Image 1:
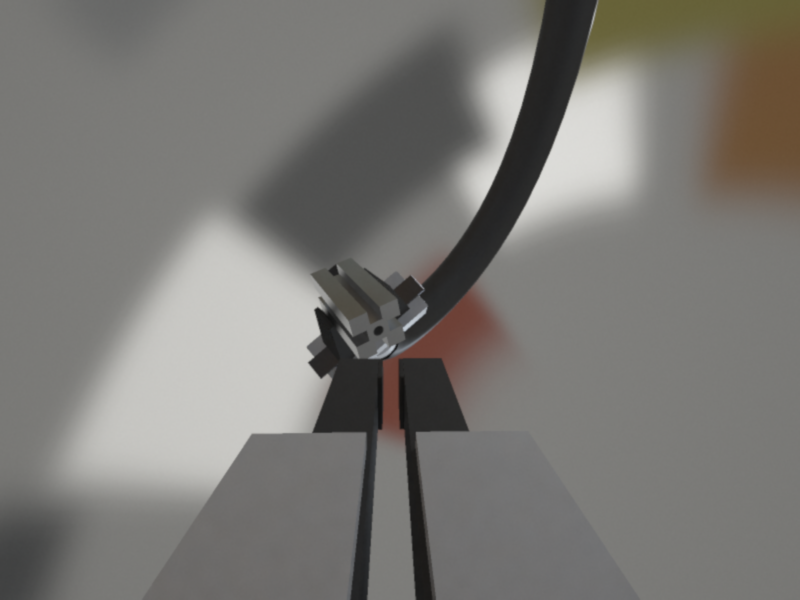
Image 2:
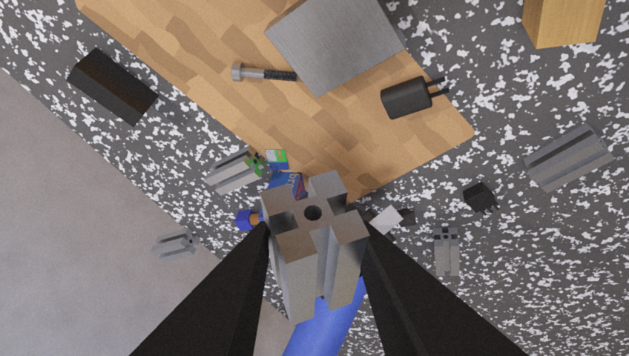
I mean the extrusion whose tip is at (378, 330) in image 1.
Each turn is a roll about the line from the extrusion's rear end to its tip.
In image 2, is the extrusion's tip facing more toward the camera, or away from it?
away
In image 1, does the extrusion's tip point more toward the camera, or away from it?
toward
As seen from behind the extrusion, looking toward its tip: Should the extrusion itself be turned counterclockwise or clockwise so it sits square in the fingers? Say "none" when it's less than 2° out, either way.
clockwise
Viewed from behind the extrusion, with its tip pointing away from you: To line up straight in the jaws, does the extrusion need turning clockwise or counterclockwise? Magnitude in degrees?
clockwise, 20°
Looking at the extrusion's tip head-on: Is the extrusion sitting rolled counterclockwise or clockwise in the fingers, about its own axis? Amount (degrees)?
clockwise, 20°
